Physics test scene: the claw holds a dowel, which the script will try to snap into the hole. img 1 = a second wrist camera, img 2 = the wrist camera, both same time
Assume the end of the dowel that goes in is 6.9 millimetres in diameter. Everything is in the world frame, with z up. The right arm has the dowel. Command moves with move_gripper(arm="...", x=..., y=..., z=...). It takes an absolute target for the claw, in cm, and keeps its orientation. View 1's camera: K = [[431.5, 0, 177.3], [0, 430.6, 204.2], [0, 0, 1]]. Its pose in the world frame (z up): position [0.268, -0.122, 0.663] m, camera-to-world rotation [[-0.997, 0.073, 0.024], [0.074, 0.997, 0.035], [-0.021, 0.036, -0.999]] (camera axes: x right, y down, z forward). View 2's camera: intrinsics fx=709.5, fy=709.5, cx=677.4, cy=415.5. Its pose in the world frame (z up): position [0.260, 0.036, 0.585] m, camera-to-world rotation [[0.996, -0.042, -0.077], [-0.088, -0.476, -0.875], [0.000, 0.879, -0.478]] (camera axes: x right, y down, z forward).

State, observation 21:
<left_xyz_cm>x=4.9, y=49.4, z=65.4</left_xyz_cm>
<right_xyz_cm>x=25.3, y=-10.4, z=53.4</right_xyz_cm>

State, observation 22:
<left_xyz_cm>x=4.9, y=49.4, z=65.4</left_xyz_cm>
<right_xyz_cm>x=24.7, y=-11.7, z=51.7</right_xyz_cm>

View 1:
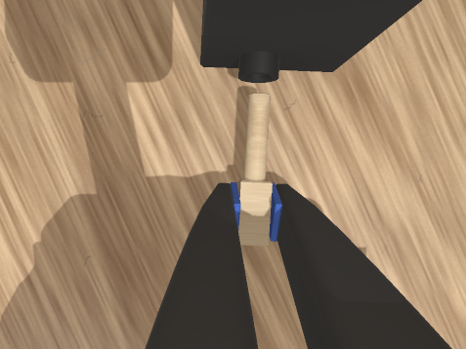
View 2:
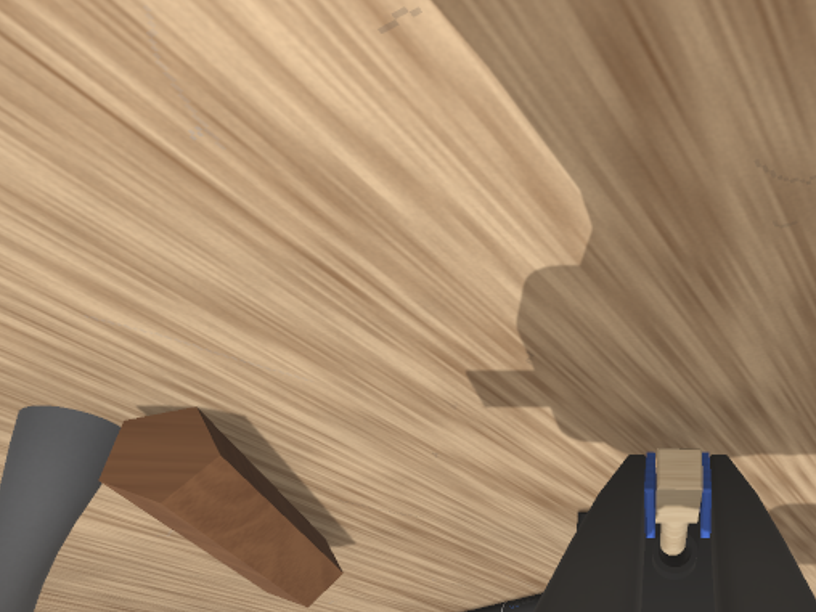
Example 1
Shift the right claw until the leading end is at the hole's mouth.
move_gripper(arm="right", x=24.7, y=-12.2, z=51.8)

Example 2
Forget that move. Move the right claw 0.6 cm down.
move_gripper(arm="right", x=24.7, y=-11.7, z=51.1)
